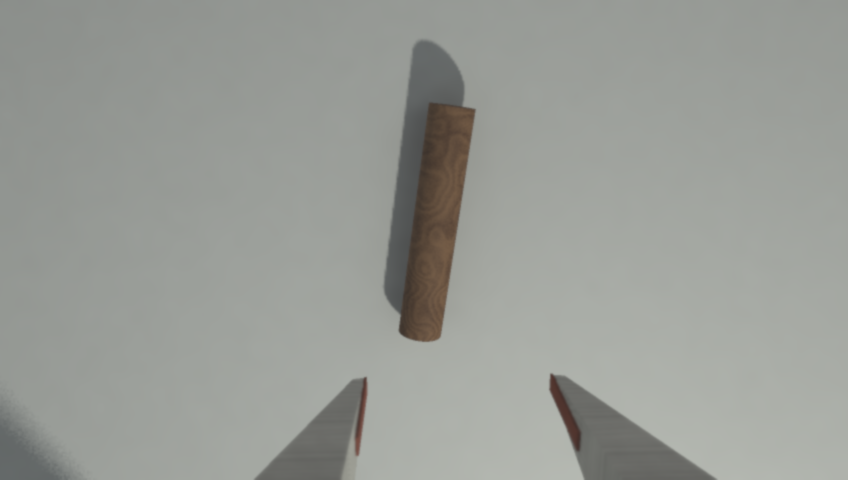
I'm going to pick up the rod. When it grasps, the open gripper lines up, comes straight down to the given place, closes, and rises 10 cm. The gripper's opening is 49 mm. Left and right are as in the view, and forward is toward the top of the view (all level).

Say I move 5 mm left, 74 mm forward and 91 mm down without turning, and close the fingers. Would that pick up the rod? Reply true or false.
false
